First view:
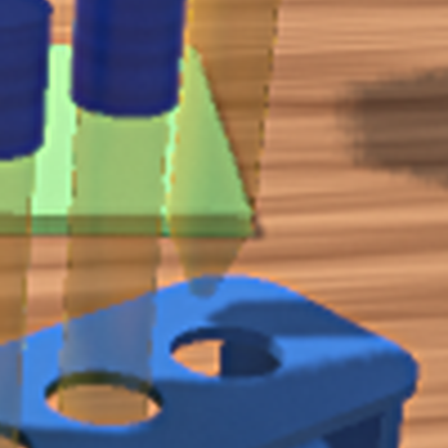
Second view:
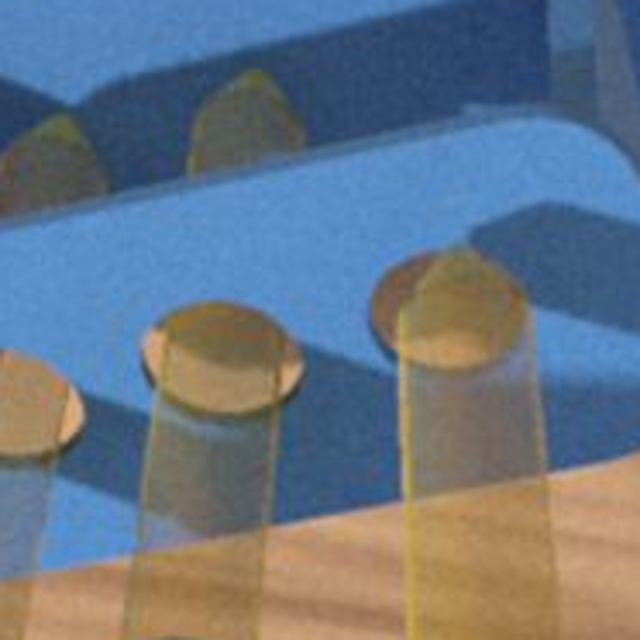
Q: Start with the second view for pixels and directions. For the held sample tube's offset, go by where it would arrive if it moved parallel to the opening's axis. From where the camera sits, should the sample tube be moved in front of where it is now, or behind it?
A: behind
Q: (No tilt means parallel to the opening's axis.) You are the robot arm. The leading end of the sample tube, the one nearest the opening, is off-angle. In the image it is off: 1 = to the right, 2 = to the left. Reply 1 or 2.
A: 2
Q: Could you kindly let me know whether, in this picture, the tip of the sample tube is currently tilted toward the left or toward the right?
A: The tip is tilted toward the left.
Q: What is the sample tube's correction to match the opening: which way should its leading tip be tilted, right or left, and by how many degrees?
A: Right, 2.9 degrees
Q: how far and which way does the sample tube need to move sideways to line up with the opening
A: 0.6 mm left
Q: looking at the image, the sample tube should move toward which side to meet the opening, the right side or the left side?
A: the left side
